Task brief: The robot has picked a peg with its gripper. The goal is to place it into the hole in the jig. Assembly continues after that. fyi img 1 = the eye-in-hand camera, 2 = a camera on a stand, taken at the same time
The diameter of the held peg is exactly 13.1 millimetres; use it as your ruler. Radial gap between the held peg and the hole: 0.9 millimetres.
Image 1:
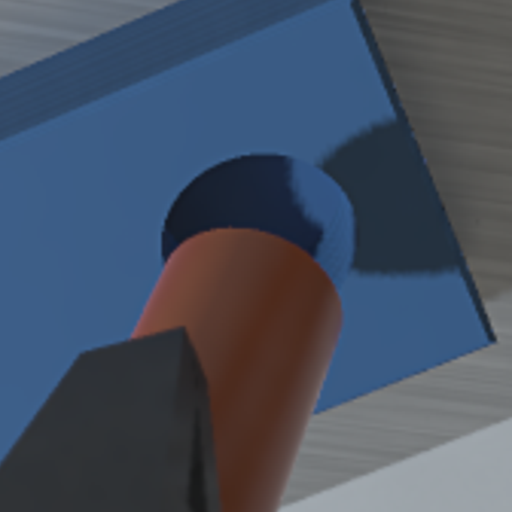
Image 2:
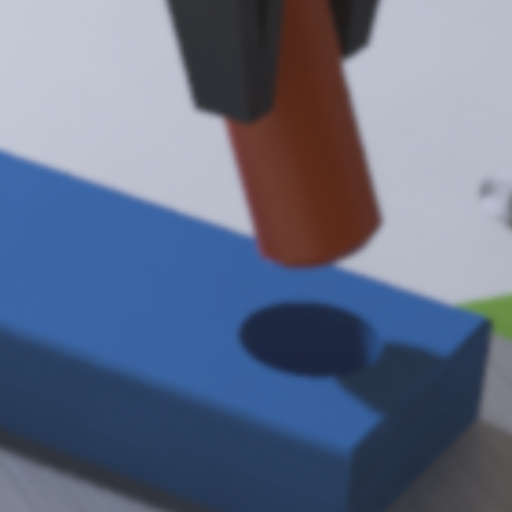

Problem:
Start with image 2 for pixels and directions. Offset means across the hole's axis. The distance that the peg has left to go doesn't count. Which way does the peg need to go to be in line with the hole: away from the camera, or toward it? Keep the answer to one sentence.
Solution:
It needs to go toward the camera.
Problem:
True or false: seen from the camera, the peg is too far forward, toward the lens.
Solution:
False
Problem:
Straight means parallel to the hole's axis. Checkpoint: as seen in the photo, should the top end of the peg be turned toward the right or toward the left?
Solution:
right
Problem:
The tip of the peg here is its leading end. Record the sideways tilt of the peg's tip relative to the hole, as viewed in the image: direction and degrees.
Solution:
Right, 20°
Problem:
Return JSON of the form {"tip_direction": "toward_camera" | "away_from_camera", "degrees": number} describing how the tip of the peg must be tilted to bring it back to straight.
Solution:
{"tip_direction": "away_from_camera", "degrees": 8}
